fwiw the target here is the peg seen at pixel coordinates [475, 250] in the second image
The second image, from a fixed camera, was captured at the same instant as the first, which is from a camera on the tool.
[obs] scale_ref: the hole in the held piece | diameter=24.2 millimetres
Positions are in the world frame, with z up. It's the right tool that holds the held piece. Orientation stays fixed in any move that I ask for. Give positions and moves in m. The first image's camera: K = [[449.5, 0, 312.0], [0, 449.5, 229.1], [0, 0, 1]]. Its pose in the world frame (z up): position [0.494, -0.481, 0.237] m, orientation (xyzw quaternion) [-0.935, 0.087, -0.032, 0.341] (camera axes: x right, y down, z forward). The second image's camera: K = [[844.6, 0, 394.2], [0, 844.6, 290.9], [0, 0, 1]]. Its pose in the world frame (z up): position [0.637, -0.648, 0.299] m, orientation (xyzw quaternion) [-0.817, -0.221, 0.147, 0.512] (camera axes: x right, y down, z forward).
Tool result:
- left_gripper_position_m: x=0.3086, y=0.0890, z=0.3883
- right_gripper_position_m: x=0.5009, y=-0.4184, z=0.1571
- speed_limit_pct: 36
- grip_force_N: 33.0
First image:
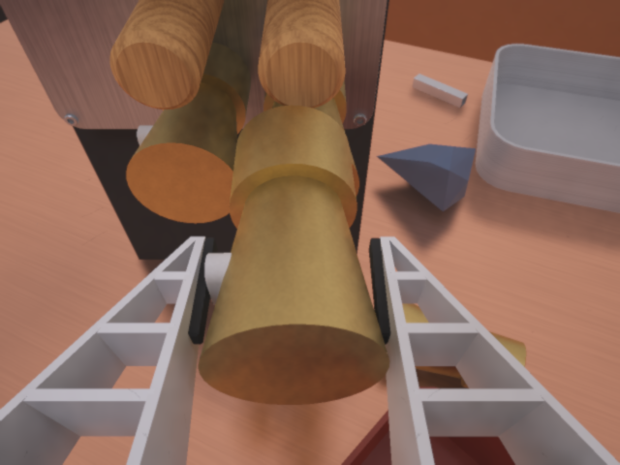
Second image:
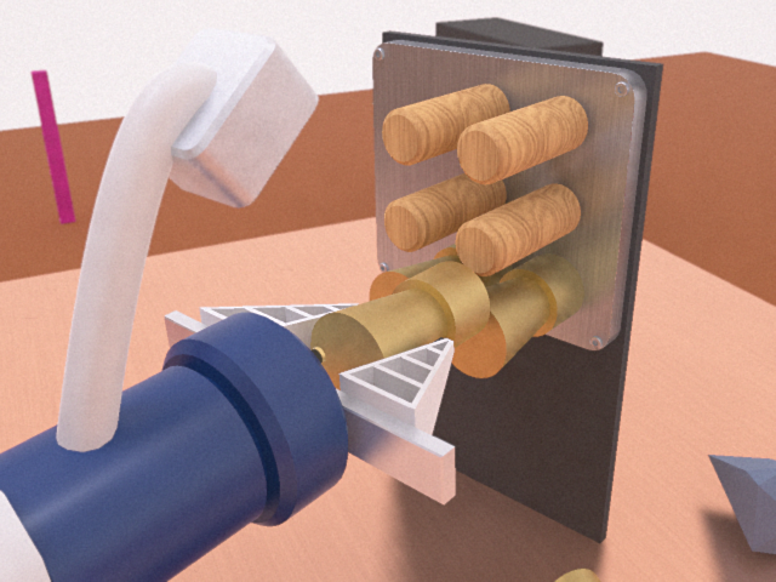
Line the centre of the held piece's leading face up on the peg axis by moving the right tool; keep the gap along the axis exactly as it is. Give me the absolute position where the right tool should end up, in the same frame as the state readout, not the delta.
x=0.5034, y=-0.4189, z=0.1756
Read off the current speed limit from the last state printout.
36%
